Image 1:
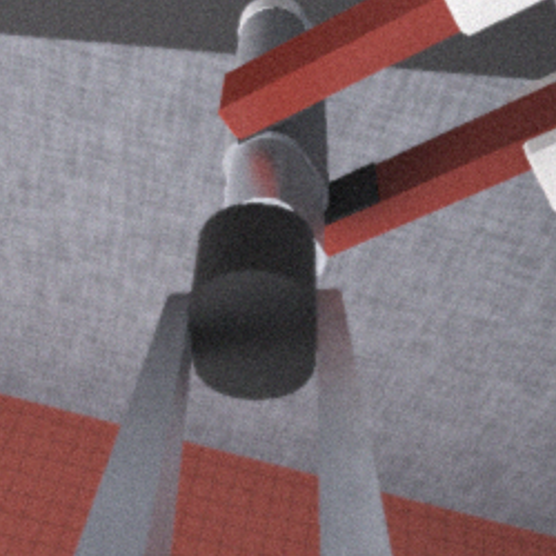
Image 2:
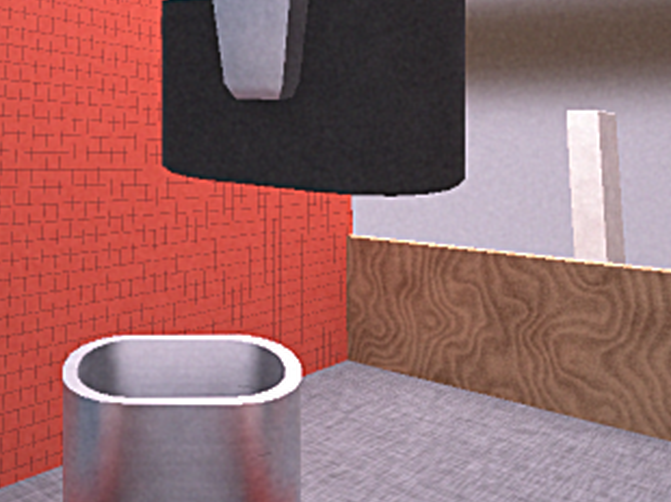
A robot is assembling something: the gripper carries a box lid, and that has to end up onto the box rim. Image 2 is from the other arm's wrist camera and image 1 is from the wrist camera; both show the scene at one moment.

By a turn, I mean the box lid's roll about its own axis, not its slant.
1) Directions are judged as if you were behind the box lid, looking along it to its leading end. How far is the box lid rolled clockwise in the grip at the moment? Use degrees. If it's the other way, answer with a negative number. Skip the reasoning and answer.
+2

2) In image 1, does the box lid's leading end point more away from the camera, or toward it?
Away

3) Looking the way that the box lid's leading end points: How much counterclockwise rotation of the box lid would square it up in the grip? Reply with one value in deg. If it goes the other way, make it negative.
+2
